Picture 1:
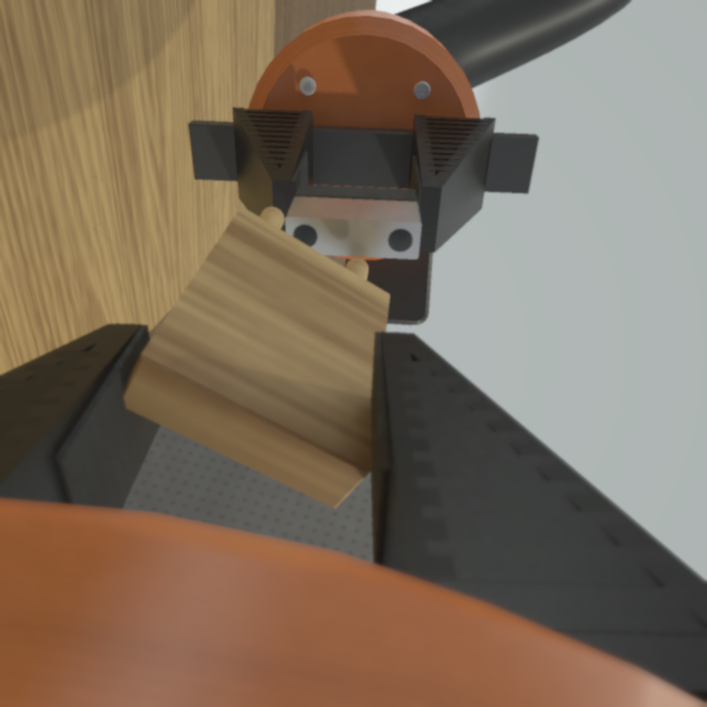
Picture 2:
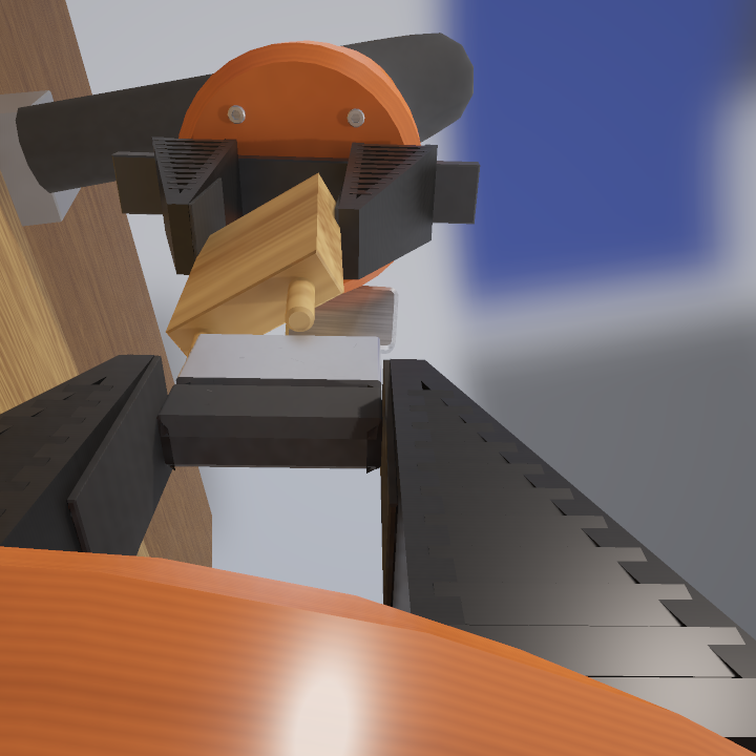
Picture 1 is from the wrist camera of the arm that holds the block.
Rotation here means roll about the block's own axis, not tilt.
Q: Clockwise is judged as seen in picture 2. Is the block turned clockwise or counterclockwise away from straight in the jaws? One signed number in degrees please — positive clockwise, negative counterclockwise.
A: -29
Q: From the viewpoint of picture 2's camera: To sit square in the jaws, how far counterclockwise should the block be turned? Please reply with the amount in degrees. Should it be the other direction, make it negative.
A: -29
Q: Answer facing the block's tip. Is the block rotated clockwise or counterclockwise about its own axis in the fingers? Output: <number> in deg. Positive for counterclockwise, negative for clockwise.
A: 29
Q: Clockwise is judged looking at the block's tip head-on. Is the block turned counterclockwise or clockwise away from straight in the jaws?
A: counterclockwise
